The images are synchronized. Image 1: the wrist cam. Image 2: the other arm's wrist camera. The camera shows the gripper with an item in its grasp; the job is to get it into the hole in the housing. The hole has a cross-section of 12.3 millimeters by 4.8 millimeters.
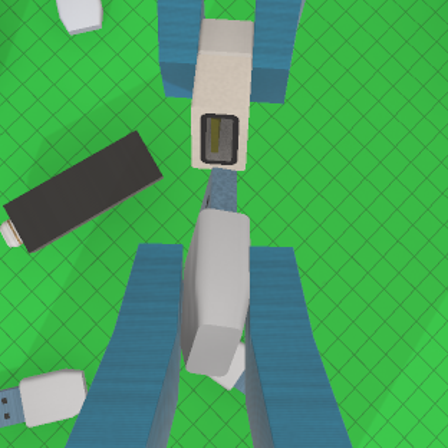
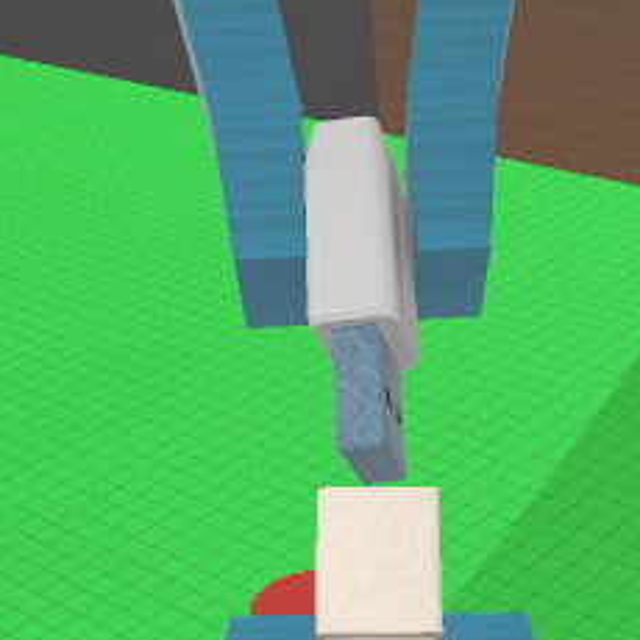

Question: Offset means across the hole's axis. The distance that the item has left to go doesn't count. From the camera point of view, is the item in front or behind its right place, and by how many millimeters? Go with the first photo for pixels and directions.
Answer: Behind, 4.1 mm
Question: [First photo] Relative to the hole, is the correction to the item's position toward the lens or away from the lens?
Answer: Toward the lens
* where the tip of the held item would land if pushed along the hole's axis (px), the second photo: (374, 550)
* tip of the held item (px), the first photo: (217, 191)
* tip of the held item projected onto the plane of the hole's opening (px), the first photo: (221, 154)
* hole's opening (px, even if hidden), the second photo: (378, 531)
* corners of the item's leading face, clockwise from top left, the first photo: (212, 165), (237, 169), (222, 216), (199, 212)
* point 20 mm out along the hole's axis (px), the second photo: (376, 339)
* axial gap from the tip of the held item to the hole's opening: 8.6 mm
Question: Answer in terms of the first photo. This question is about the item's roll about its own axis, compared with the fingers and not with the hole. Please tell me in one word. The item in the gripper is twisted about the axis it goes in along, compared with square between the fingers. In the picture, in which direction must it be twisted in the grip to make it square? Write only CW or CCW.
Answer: CCW
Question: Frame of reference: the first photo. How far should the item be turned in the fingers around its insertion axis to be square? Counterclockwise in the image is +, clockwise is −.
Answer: 10.8°
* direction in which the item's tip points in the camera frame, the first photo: [0.01, -0.62, 0.79]
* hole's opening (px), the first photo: (219, 140)
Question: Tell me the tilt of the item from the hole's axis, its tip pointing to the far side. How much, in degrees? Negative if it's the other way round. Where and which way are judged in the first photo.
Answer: 10.0
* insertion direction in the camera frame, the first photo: [0.06, -0.74, 0.67]
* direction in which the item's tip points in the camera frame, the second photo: [0.06, 0.93, -0.36]
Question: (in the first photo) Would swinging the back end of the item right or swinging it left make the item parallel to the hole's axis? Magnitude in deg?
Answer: 2.3° left
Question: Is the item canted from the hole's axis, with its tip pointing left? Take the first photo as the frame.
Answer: yes
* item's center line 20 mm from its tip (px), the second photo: (362, 271)
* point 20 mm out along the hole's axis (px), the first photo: (211, 232)
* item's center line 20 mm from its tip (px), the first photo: (215, 278)
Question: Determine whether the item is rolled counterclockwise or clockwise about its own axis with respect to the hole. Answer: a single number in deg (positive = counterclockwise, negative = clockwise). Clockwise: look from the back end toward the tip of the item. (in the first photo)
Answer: -10.8
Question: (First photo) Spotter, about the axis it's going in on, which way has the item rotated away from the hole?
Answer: Clockwise
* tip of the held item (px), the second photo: (373, 465)
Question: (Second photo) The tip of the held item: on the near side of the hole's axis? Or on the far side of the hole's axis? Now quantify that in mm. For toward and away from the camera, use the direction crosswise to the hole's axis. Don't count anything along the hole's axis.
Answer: 4.2 mm to the far side
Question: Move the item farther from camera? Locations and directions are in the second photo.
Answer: No
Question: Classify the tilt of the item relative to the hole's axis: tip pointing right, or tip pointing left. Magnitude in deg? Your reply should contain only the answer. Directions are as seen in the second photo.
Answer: 2.7° right
